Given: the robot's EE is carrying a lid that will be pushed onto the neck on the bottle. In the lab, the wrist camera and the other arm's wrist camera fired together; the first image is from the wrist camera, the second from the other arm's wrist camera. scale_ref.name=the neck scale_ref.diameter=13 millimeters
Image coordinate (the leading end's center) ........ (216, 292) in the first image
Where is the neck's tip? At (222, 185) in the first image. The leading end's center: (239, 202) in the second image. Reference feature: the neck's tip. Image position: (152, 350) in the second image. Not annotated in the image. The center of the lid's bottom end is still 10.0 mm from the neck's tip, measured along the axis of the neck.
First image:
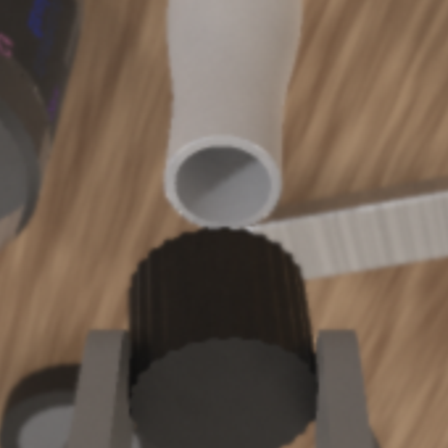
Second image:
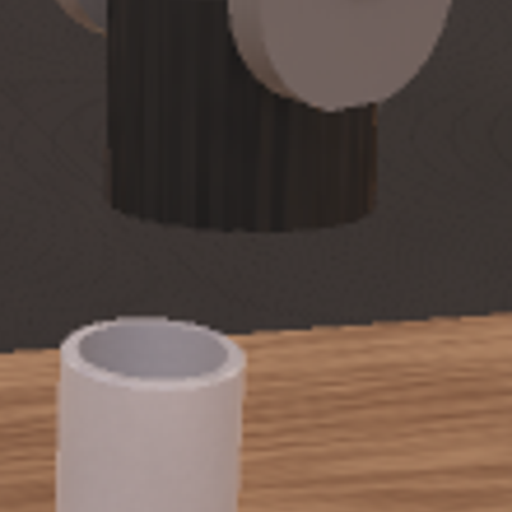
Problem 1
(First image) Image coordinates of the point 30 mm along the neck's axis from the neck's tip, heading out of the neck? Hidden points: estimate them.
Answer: (209, 382)
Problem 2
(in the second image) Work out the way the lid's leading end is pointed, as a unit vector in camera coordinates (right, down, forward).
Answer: [-0.01, 0.99, 0.12]
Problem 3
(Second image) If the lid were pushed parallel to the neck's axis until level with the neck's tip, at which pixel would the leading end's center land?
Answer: (232, 334)
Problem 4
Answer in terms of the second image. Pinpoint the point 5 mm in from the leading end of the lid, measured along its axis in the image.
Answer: (240, 133)
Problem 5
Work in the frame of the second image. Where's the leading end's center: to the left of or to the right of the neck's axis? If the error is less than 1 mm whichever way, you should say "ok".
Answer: right
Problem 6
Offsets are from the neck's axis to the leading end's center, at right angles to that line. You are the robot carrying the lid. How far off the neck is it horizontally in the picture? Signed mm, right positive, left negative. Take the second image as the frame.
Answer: +5.6 mm
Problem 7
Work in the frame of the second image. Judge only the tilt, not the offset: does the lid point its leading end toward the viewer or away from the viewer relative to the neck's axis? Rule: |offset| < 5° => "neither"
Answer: toward
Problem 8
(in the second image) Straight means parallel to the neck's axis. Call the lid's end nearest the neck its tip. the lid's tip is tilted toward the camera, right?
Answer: yes
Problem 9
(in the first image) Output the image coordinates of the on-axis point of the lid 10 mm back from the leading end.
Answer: (222, 361)
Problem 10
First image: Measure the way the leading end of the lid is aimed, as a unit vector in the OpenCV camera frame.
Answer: [-0.07, -0.69, 0.72]
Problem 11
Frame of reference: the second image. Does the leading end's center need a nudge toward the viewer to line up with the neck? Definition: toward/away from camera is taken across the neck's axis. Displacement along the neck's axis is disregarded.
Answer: yes
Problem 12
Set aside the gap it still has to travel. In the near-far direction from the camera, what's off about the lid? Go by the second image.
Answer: It's too far from the camera.
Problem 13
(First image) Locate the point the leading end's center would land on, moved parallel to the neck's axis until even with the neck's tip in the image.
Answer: (220, 234)
